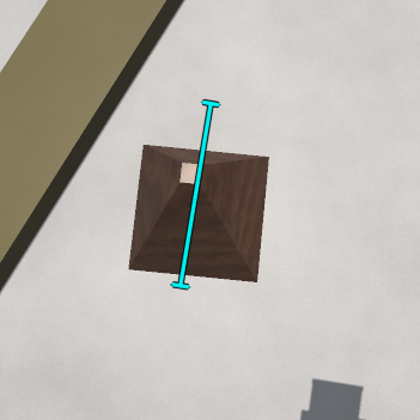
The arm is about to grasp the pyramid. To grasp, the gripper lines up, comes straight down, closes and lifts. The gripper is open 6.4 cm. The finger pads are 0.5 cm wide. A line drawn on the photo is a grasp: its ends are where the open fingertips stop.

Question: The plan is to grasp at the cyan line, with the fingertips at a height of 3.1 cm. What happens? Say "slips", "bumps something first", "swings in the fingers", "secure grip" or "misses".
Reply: secure grip
